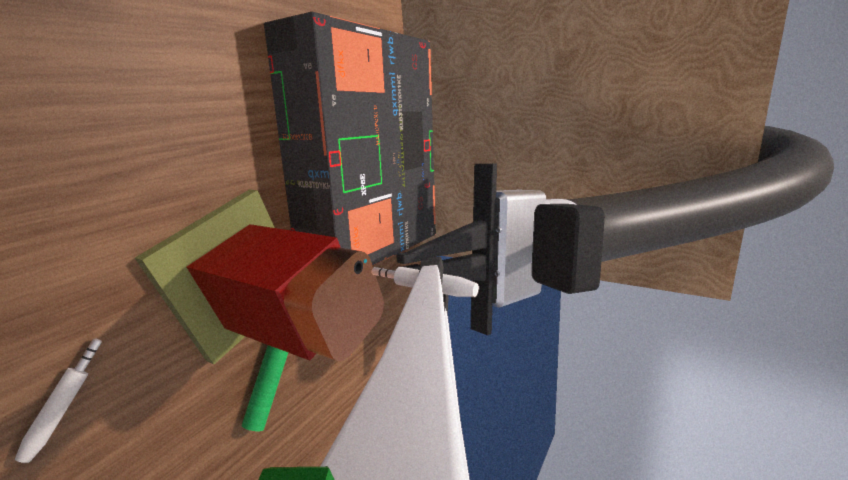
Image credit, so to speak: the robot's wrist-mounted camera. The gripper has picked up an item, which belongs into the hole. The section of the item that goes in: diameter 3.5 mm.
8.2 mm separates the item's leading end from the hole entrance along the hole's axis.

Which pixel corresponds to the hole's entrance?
(358, 267)

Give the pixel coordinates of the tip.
(373, 270)

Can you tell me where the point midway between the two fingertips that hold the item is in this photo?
(435, 278)

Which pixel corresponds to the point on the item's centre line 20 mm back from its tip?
(411, 277)

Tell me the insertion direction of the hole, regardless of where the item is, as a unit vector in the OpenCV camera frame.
[-0.85, -0.12, 0.51]

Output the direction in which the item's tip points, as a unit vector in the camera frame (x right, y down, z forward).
[-0.85, -0.11, 0.51]

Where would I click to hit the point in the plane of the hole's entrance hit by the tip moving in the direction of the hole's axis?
(358, 268)

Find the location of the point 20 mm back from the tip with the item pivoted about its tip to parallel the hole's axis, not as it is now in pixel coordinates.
(410, 278)

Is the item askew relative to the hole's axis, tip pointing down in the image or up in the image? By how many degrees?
0°

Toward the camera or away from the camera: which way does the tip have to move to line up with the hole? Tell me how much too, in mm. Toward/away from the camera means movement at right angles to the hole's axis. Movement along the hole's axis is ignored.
0 mm

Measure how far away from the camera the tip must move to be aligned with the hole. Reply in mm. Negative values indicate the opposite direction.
0

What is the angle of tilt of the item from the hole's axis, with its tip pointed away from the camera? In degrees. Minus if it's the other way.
0

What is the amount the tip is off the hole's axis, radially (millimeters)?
1
